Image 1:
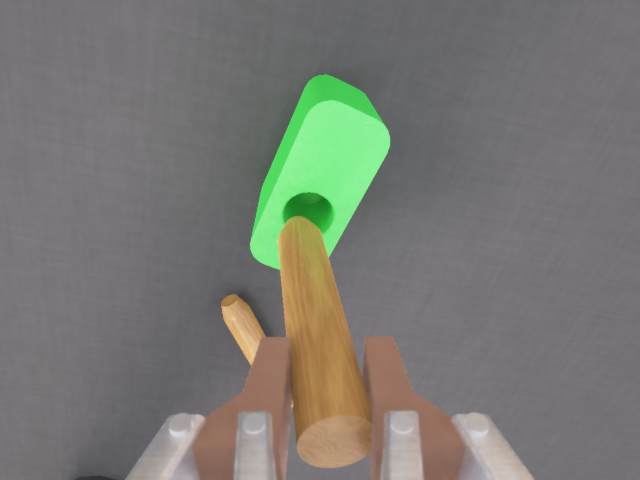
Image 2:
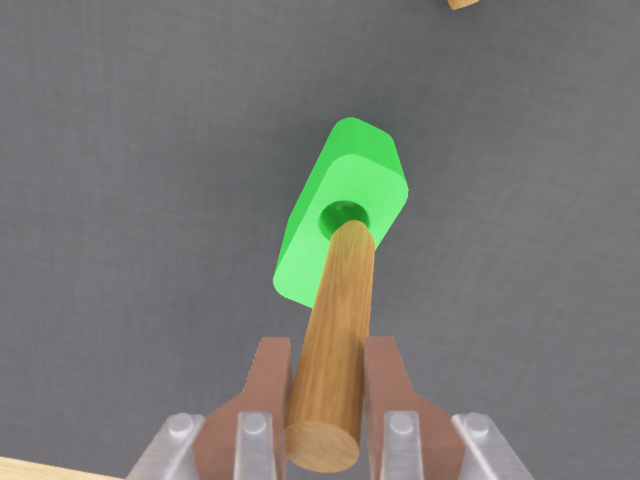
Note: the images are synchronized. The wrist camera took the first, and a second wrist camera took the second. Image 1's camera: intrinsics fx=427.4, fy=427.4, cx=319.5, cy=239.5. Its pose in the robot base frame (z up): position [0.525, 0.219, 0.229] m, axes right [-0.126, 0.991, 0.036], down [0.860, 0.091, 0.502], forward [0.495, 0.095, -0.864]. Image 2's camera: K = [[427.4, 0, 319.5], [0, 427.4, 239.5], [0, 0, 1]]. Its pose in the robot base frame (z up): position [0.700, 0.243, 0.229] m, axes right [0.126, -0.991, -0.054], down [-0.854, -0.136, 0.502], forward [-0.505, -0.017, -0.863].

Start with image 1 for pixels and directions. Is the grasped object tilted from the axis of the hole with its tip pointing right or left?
left
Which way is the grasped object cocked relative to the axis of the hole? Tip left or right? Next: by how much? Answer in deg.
5° left
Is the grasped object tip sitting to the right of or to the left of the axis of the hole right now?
left
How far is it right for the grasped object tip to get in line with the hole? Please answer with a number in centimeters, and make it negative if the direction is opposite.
0.5
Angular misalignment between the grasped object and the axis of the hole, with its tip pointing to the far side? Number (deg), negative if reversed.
0
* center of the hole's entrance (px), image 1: (308, 216)
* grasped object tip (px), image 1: (298, 228)
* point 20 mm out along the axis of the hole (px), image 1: (309, 238)
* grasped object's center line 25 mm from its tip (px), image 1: (303, 259)
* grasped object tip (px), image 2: (354, 232)
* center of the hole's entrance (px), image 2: (343, 224)
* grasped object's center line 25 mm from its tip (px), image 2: (349, 264)
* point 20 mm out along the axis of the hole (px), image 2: (343, 247)
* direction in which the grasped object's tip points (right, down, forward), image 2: [0.15, -0.50, 0.85]
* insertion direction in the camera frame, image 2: [0.05, -0.50, 0.86]
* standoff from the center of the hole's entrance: 0.9 cm
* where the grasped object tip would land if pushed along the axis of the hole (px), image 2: (354, 222)
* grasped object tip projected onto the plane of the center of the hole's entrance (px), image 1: (298, 218)
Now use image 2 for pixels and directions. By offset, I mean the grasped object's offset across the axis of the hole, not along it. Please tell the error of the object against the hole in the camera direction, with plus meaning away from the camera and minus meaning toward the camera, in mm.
-1 mm
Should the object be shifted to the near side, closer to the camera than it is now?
No
